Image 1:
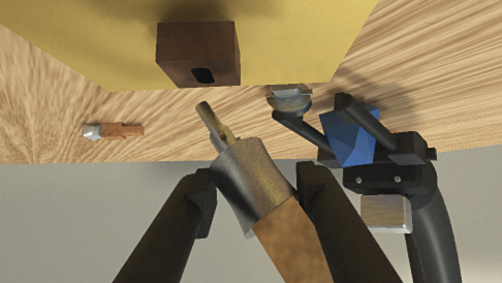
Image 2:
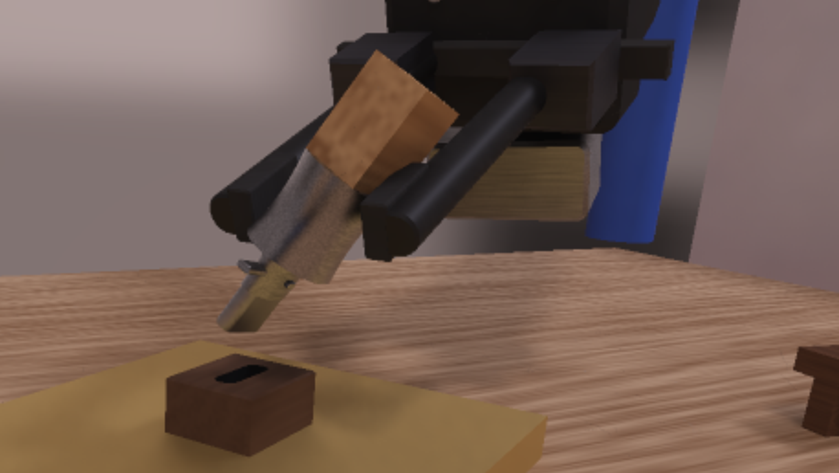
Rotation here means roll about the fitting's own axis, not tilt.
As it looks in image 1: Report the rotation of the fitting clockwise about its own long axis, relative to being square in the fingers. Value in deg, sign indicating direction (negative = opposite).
-4
